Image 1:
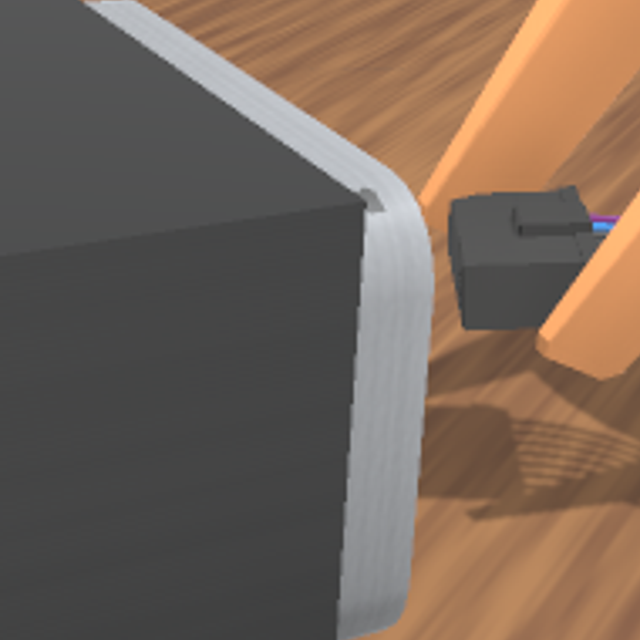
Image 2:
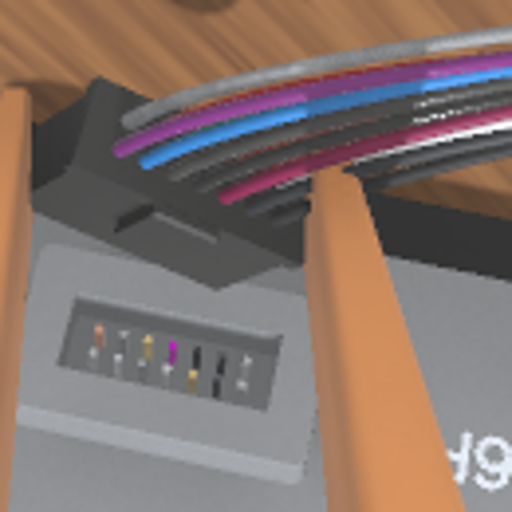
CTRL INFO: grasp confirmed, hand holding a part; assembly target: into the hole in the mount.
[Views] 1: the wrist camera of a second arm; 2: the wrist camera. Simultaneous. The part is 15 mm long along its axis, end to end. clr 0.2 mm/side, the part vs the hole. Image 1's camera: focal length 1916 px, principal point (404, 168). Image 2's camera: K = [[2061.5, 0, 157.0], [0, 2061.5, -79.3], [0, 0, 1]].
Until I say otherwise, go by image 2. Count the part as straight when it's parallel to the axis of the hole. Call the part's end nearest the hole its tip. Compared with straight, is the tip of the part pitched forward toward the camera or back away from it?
The tip is pitched back away from the camera.
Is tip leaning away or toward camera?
away
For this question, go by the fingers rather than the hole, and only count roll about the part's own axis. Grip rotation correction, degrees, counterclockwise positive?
+17°
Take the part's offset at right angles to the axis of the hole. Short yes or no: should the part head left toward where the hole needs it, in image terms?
No
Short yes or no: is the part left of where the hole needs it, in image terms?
Yes
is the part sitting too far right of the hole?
no
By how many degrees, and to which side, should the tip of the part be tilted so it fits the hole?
26° to the right
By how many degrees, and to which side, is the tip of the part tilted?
26° to the left
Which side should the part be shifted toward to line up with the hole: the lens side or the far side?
the lens side
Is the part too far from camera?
Yes
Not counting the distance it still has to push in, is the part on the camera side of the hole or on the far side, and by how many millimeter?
On the far side, 3 mm.
